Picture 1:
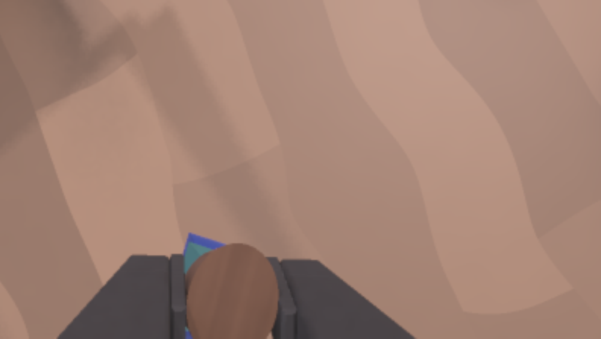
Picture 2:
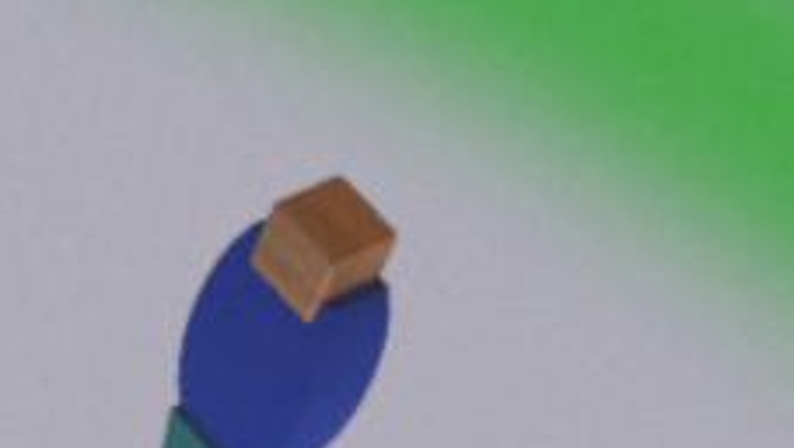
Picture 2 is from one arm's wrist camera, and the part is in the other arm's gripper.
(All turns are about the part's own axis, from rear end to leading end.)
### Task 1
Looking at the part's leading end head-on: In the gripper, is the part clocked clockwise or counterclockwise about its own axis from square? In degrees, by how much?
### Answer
Counterclockwise, 15.9 degrees

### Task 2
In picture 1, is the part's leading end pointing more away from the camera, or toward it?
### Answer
Away
